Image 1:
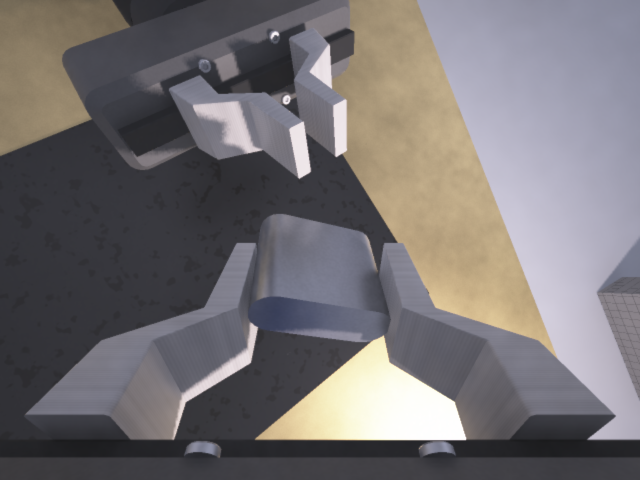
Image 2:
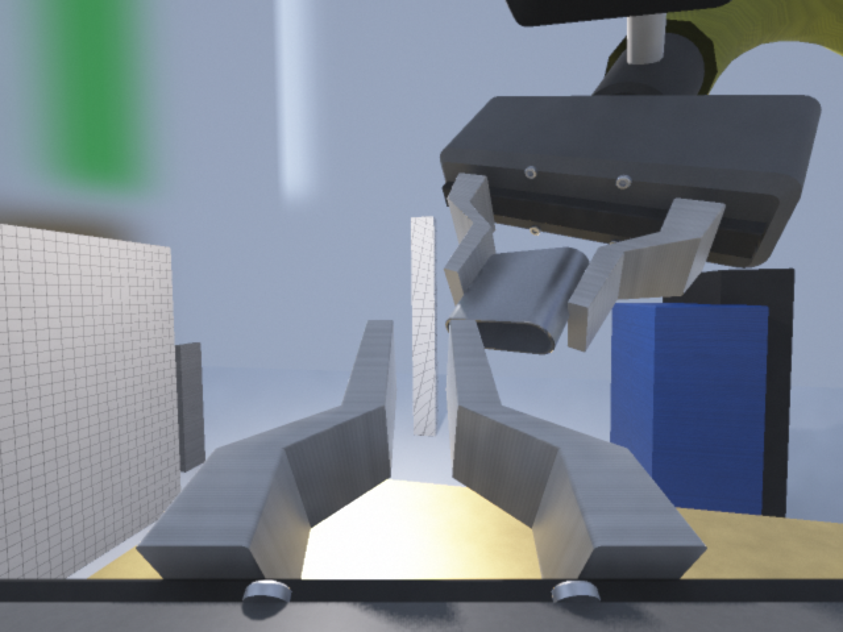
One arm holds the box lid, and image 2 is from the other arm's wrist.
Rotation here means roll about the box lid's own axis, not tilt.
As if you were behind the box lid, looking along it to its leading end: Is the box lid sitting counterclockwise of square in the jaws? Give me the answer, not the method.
no
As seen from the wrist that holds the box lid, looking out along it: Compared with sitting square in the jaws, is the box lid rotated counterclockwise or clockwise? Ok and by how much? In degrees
clockwise, 18 degrees
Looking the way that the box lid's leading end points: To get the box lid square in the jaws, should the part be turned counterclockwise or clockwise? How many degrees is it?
counterclockwise, 18 degrees
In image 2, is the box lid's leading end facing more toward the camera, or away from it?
toward
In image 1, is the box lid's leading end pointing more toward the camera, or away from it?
away
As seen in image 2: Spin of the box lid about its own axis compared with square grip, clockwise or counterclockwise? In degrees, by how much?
counterclockwise, 18 degrees
